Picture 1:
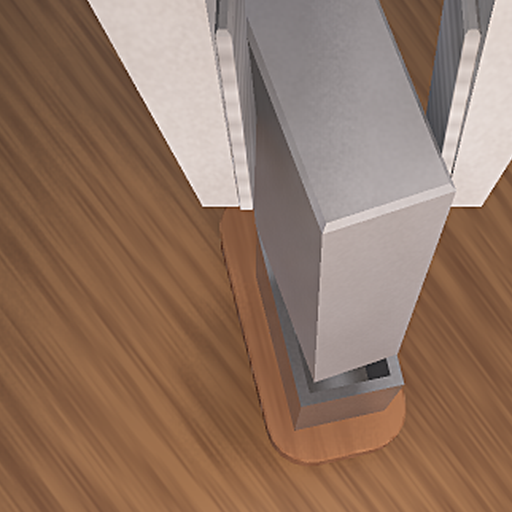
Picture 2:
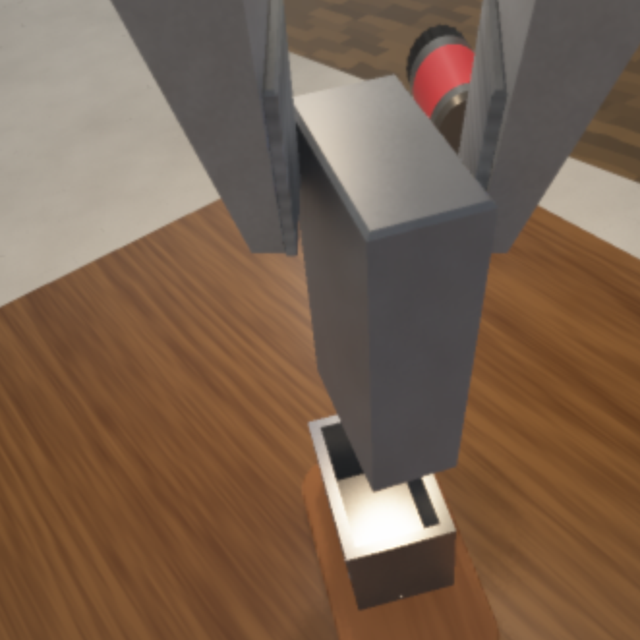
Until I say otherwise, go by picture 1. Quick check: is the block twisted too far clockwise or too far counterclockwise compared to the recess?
counterclockwise
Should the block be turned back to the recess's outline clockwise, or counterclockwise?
clockwise
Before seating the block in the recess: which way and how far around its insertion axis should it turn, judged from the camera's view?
clockwise 6°
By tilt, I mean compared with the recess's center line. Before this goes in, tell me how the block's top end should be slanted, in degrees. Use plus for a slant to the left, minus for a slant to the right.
-5°
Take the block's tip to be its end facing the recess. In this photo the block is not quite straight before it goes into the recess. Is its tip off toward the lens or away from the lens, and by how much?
Toward the lens, 2°
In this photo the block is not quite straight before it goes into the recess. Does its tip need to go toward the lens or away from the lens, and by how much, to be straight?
Away from the lens, 2°
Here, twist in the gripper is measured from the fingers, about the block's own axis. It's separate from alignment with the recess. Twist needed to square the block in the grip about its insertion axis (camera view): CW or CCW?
CW
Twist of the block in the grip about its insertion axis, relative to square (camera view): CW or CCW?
CCW
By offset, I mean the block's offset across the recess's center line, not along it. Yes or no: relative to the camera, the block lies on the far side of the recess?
No
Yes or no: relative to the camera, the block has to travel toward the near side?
No
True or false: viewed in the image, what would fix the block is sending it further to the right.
True
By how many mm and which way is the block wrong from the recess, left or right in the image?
1.9 mm left
